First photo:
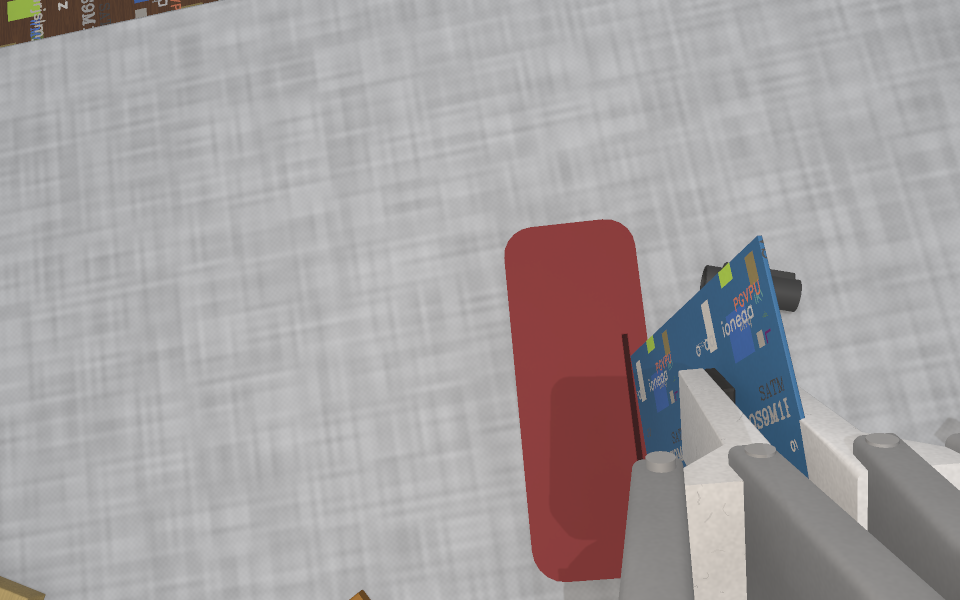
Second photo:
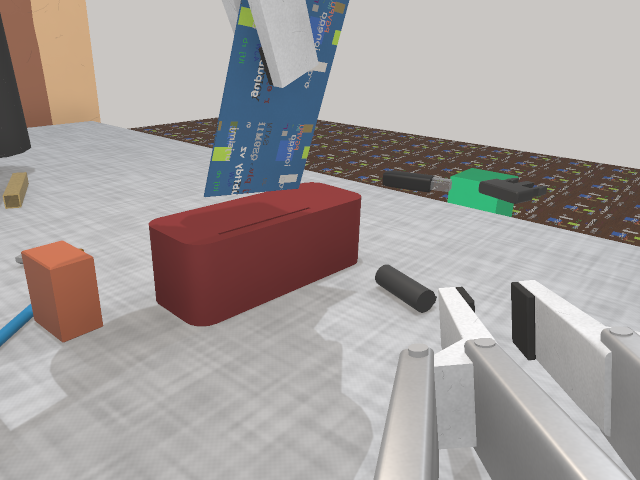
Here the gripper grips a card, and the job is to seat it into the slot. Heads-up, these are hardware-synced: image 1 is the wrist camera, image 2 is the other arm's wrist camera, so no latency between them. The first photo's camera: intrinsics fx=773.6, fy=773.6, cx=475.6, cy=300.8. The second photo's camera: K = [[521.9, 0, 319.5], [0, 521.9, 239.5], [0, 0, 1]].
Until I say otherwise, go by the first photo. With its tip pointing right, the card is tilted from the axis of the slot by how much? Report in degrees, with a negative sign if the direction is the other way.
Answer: -11
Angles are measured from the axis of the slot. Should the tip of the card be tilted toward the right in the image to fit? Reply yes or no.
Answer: yes
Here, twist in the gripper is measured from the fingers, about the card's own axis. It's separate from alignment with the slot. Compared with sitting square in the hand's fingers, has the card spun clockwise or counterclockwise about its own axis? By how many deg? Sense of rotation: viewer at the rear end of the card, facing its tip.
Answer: Counterclockwise, 1°
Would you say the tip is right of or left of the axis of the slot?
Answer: Right
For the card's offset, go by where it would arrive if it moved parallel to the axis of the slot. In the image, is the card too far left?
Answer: No
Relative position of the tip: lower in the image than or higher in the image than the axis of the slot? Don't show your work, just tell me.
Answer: Lower
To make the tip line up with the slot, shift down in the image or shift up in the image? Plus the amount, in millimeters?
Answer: Up, 7.7 mm
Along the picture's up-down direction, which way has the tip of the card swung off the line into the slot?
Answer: Downward
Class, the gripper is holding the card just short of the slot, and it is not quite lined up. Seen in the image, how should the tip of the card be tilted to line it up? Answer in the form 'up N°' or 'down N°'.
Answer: up 8°
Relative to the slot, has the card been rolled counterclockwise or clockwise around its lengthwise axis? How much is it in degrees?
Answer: Counterclockwise, 1°
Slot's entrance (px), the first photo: (635,422)
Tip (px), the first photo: (647,448)
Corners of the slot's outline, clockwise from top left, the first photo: (622,336), (627,335), (649,513), (644,513)
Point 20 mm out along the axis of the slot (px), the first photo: (642,419)
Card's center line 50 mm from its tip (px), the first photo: (715,412)
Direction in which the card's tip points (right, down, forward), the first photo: [-0.10, 0.33, 0.94]
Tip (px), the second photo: (255,192)
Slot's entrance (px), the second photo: (267,219)
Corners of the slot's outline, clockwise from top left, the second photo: (218,232), (307,207), (310,208), (221,233)
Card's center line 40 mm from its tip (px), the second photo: (276,102)
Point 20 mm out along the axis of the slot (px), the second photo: (267,177)
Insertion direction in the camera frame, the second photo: [-0.03, 0.93, 0.37]
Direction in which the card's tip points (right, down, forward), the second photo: [-0.26, 0.88, 0.40]
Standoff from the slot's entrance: 14.7 mm
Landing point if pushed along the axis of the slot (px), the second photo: (255,223)
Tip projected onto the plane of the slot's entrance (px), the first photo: (641,448)
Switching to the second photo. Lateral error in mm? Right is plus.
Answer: -5.5 mm
